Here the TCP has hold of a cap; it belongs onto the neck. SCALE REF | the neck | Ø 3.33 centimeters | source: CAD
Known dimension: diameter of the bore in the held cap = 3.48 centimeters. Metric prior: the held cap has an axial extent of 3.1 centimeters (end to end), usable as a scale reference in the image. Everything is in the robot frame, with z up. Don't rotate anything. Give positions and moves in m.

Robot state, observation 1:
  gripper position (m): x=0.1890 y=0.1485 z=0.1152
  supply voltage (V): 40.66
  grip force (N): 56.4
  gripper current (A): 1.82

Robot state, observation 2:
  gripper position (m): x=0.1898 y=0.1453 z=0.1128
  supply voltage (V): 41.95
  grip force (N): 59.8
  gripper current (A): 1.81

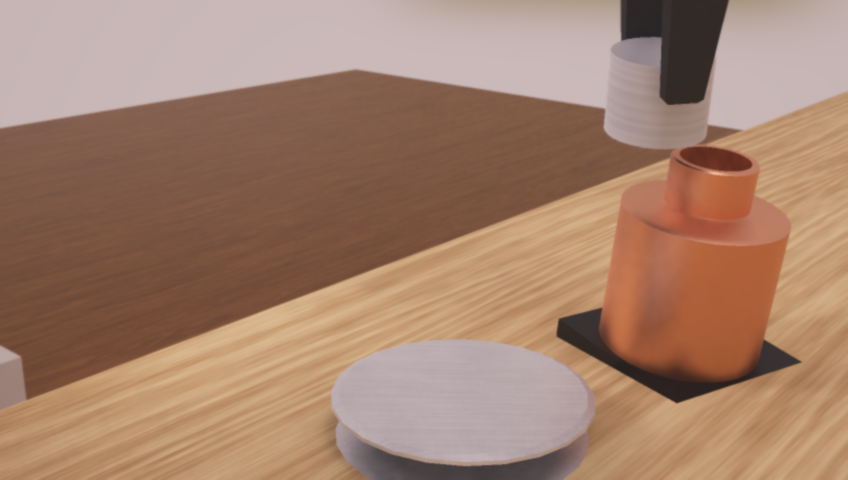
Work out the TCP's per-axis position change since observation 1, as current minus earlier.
x=0.0008 y=-0.0032 z=-0.0024
